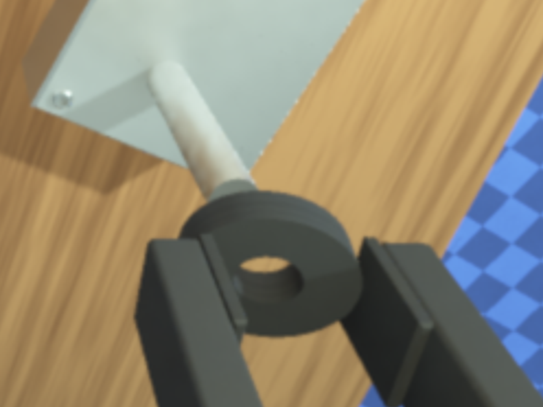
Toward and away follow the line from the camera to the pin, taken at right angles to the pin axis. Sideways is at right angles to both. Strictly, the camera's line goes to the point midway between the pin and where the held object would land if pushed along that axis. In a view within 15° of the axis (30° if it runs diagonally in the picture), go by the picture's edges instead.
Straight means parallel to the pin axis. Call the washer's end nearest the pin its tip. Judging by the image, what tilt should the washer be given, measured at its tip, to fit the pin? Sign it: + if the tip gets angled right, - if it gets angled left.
-14°
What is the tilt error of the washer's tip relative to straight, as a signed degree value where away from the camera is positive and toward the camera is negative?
-2°
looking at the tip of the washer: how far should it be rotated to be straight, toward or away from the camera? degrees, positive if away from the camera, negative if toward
+2°
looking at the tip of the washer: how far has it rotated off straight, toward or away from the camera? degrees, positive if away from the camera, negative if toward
-2°
